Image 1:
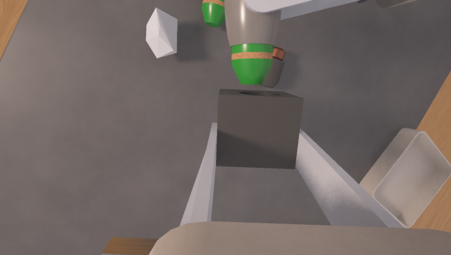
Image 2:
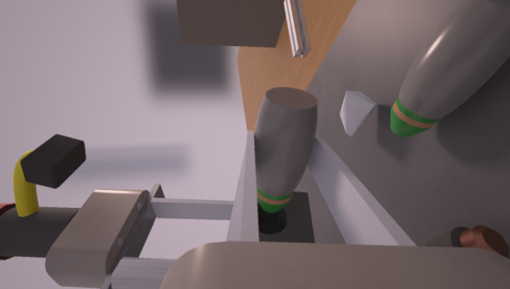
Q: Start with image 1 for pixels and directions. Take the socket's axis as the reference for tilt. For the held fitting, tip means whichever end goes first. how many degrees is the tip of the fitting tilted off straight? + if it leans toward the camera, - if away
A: +2°

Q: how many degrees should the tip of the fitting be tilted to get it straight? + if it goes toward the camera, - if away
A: -2°

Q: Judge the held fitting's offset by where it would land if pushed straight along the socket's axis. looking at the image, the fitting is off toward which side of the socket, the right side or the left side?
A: the left side

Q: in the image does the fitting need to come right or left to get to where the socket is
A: right

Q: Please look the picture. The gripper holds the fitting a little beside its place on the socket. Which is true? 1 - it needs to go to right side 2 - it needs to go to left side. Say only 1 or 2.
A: 1

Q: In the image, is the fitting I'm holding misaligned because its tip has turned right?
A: Yes

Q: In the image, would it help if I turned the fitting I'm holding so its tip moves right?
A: No
